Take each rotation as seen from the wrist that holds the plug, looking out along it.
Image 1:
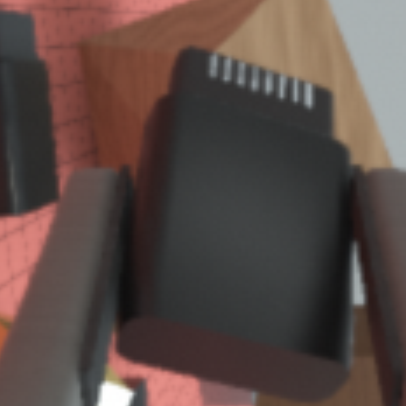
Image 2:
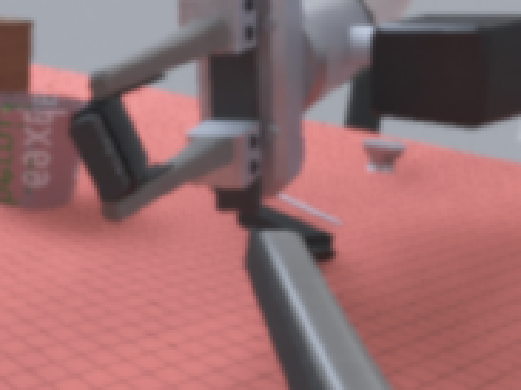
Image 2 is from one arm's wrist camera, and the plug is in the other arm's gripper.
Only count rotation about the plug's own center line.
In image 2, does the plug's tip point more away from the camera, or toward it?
toward
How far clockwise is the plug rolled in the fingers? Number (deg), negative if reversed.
20.6
